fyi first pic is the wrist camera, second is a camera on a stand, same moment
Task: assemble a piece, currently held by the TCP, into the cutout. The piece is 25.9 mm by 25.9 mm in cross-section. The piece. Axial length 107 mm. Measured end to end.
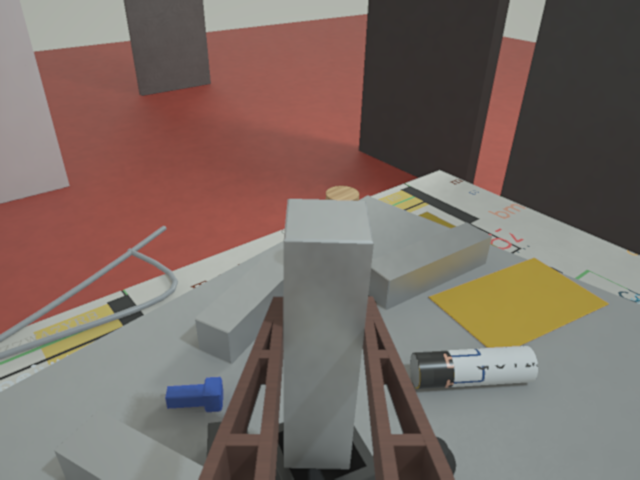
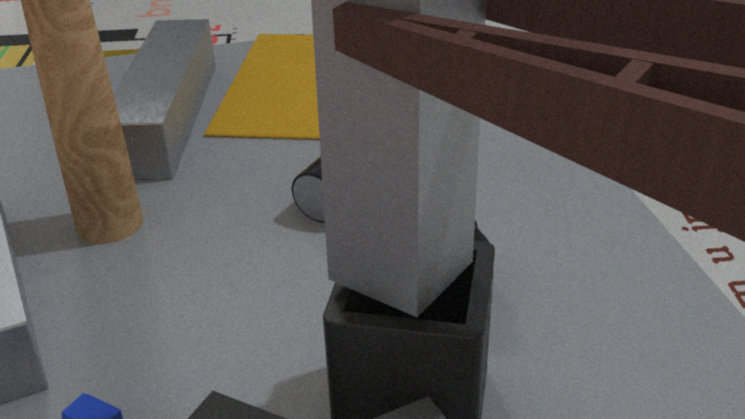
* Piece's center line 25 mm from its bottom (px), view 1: (318,400)
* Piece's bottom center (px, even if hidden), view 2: (401,272)
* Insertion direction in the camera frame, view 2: [0.03, 0.83, 0.56]
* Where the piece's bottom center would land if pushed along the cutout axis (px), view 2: (401,278)
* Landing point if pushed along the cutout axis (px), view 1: (316,444)
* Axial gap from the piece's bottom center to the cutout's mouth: 2 mm
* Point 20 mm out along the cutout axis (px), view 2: (412,213)
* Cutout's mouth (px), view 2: (412,279)
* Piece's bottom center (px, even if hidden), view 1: (316,441)
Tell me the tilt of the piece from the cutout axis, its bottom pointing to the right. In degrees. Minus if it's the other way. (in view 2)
0
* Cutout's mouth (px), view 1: (319,449)
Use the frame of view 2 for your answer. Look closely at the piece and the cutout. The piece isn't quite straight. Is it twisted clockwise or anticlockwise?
clockwise
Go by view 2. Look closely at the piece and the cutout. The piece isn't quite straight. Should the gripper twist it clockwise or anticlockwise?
anticlockwise
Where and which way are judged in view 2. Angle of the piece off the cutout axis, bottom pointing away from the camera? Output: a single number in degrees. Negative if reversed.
-1
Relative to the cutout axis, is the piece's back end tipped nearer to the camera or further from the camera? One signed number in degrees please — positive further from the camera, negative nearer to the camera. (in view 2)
1
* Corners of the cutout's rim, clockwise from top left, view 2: (367,239), (477,250), (465,324), (342,311)
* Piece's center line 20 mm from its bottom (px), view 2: (401,204)
